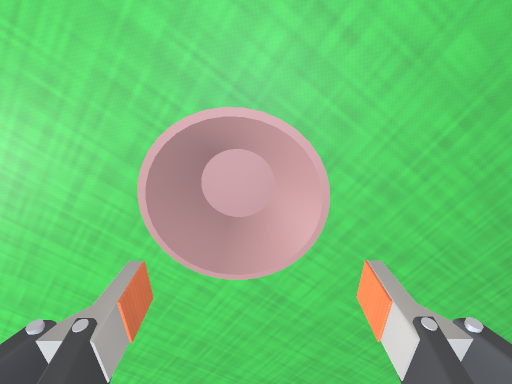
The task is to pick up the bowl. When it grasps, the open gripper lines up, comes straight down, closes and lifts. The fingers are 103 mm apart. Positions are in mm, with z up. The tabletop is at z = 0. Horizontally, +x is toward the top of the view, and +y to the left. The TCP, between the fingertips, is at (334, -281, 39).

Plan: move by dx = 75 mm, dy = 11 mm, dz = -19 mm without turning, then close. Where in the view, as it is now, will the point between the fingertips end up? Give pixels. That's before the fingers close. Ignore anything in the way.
(230, 116)

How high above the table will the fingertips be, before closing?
20 mm

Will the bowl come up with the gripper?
No.
